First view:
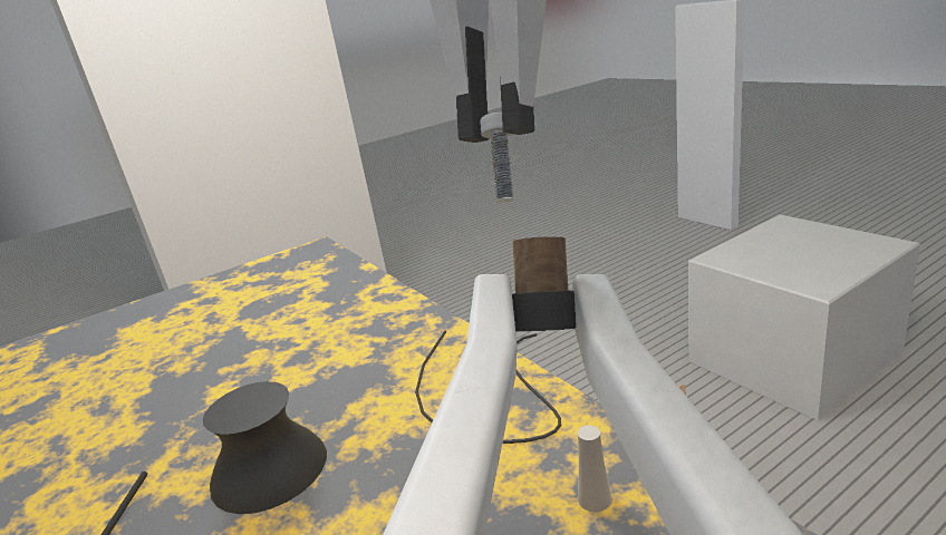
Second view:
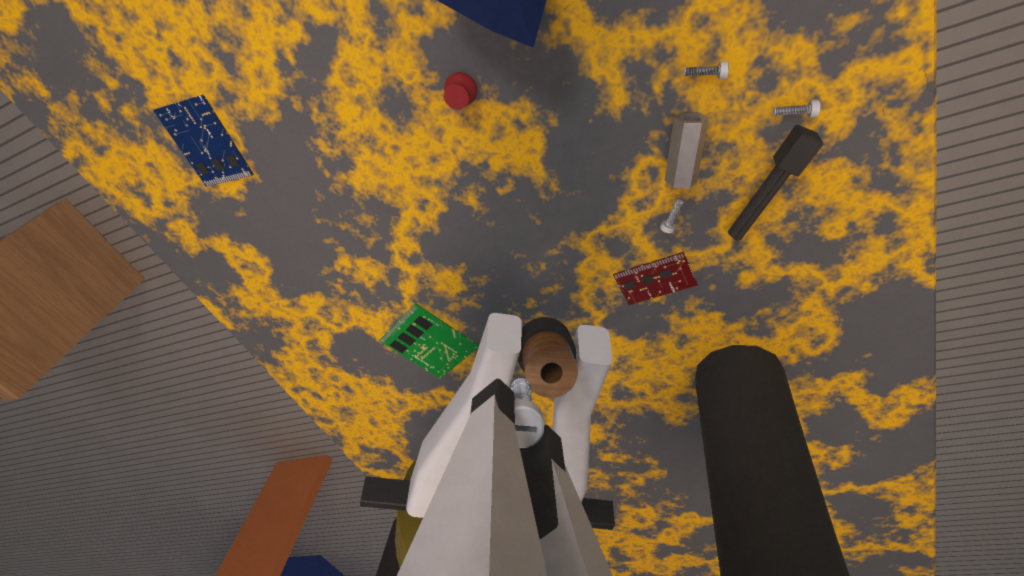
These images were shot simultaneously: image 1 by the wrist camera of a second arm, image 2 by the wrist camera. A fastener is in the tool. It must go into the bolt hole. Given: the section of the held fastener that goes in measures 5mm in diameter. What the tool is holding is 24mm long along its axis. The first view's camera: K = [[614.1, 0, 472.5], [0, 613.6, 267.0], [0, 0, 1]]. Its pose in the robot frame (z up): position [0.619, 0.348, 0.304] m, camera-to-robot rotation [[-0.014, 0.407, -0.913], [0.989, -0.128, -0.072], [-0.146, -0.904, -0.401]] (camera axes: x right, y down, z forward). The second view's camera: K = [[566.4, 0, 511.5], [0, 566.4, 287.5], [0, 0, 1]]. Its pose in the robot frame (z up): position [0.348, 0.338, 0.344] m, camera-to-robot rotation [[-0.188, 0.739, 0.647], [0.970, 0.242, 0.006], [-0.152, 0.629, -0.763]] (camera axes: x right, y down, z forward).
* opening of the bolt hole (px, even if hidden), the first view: [538, 239]
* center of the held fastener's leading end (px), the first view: [504, 200]
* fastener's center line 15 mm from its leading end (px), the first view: [499, 147]
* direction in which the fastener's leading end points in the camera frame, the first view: [0.09, 0.99, -0.10]
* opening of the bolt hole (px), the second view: [551, 373]
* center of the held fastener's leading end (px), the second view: [520, 387]
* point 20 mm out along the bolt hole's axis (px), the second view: [559, 404]
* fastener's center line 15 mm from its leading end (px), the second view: [521, 411]
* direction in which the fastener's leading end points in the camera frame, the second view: [0.01, -0.19, 0.98]
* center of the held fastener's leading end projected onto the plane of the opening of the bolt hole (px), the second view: [519, 370]
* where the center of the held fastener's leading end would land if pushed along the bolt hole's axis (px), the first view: [507, 241]
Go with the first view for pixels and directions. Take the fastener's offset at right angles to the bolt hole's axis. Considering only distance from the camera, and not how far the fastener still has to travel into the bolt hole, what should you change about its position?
Move it farther from the camera
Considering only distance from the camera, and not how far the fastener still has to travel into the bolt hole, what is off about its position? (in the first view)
It is too close to the camera
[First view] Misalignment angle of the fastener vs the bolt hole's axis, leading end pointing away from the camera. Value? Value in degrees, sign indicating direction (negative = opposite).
-1.6
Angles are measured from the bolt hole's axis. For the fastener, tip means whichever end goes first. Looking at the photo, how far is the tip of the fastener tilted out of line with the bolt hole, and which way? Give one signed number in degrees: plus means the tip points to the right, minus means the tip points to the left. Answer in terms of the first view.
2.4°
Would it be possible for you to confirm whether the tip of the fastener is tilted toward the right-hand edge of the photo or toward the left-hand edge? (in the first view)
It is tilted toward the right-hand edge.
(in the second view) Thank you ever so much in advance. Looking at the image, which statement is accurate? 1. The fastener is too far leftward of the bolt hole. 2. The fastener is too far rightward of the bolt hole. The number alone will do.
1
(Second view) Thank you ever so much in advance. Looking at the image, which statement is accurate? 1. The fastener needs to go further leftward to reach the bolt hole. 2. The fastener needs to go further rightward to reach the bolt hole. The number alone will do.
2
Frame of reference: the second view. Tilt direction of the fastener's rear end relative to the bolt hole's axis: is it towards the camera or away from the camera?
towards
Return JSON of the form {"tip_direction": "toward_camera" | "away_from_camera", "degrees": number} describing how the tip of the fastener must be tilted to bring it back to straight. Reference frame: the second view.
{"tip_direction": "toward_camera", "degrees": 2.4}
